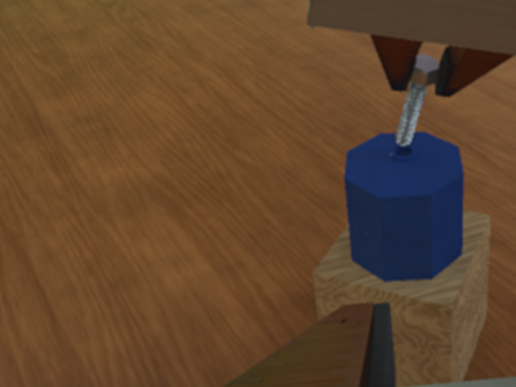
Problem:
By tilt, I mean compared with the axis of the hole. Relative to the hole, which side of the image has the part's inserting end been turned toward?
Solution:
Left

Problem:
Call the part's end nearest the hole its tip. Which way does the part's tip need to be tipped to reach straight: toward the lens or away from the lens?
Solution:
Toward the lens, by 13°.

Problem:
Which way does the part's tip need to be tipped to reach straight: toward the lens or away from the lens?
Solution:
Toward the lens, by 13°.

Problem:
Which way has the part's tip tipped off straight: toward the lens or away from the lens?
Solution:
Away from the lens, by 13°.

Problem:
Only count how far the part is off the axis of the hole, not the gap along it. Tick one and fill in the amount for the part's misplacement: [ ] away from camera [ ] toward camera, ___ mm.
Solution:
Away from camera, 4.3 mm

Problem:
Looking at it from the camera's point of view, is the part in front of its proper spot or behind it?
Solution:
behind
